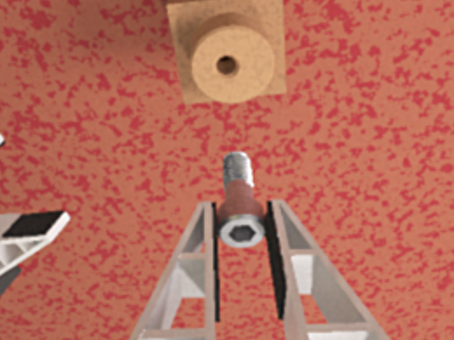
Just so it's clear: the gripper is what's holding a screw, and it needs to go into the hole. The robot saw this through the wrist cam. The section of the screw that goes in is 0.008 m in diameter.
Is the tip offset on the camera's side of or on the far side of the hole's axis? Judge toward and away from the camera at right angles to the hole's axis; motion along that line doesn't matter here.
Camera's side
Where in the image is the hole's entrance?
x=226, y=66
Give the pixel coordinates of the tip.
x=235, y=160
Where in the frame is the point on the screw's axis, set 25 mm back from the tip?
x=241, y=225
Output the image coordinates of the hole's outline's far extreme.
x=227, y=76
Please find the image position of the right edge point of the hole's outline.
x=236, y=65
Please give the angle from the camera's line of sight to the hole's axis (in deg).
26°
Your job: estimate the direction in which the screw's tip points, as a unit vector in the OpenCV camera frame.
[-0.03, -0.63, 0.78]
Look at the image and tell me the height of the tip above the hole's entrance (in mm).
66.4 mm
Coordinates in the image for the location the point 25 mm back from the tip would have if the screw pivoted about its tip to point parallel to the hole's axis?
x=241, y=221
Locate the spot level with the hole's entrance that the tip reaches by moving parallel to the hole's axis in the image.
x=225, y=62
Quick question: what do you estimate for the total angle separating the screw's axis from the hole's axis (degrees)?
3°
